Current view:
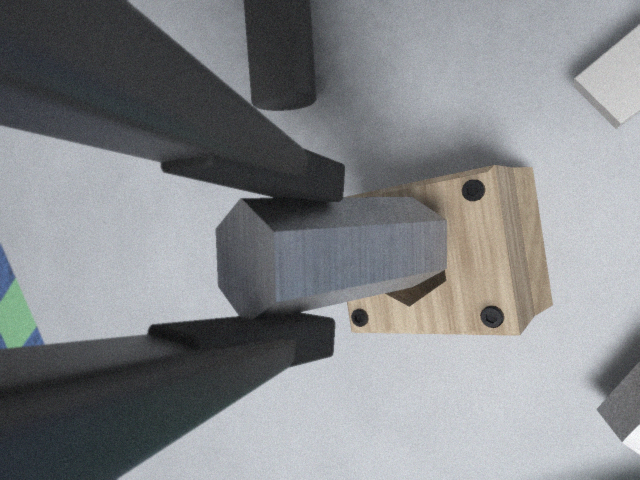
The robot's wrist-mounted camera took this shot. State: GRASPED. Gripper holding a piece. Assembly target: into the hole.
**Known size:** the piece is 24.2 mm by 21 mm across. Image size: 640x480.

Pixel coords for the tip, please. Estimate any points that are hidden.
(412, 242)
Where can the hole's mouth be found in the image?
(402, 259)
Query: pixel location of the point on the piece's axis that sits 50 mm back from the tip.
(252, 260)
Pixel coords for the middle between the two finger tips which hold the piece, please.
(315, 258)
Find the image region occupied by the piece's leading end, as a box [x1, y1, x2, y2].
[382, 199, 447, 285]
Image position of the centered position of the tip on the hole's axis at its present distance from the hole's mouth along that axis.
(390, 263)
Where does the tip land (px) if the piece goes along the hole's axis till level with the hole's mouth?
(423, 239)
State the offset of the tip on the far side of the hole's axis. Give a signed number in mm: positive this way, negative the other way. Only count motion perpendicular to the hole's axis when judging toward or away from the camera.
-8.0
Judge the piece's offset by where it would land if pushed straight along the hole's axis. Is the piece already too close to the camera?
Yes
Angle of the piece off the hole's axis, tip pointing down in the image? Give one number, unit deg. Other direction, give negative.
5
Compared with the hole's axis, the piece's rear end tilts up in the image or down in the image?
Up
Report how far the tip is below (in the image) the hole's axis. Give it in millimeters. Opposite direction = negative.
-3.7
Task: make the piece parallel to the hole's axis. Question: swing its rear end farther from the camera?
No
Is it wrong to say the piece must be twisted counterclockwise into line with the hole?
No
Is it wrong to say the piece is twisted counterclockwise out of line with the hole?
Yes
